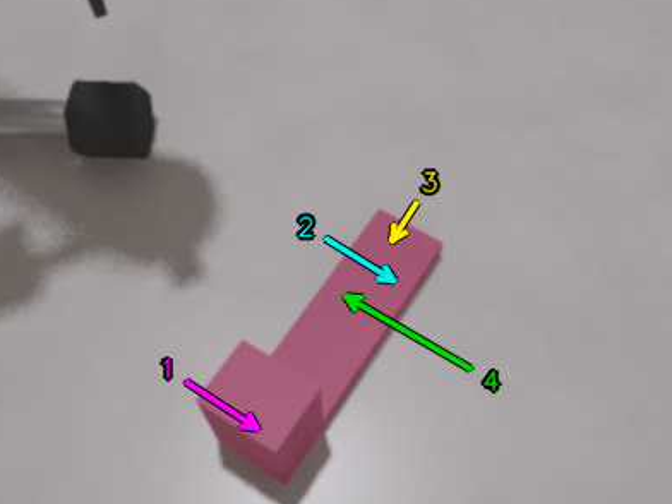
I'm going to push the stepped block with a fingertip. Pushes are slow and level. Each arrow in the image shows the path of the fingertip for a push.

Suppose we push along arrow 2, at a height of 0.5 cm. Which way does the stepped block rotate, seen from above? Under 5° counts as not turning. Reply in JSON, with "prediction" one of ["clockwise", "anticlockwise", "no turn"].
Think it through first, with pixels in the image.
The push goes from [326, 238] to [393, 280].
In the image, it goes mostly right.
The center of mass is at [306, 367]. Projected to the push's height, it's at [307, 378].
The push's line passes above the center of mass.
Pushing right, above the center of mass, turns it clockwise.
Answer: {"prediction": "clockwise"}
